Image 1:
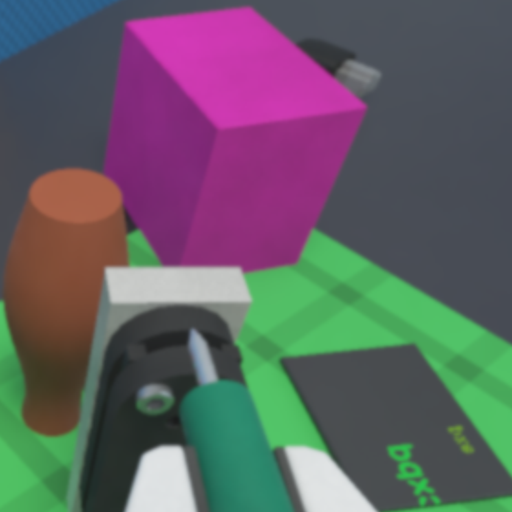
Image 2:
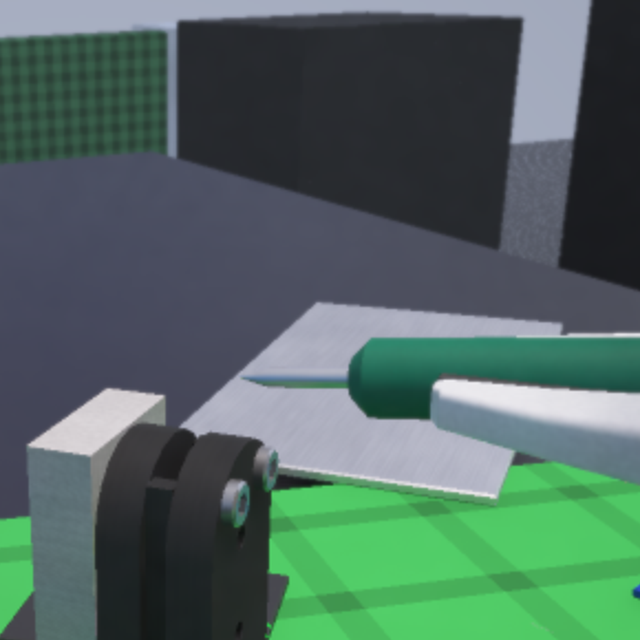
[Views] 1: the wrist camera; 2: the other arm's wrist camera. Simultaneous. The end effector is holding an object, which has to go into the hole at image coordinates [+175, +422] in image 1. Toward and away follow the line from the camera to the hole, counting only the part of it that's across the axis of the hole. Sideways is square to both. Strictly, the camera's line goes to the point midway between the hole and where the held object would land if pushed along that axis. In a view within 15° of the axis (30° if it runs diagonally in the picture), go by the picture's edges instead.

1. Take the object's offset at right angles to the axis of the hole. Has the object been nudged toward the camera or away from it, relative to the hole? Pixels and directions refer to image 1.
Toward it
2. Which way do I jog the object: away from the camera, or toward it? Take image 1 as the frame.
away
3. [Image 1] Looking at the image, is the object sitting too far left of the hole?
No
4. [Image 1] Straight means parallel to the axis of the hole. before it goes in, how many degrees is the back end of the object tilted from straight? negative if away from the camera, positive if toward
+6.6°
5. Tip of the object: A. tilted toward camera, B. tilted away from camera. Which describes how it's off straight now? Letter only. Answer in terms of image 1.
B
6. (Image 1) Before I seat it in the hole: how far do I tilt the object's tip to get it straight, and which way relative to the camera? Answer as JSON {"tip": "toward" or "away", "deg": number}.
{"tip": "toward", "deg": 6.6}
